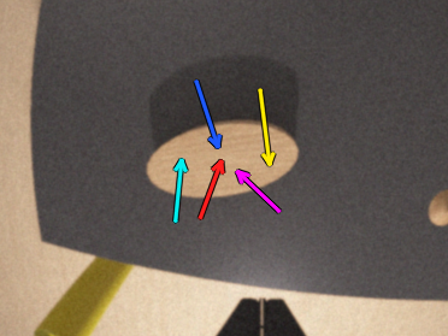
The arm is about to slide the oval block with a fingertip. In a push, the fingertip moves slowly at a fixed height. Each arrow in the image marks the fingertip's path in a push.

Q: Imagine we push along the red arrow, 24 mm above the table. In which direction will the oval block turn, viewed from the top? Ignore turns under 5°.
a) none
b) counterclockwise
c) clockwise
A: a
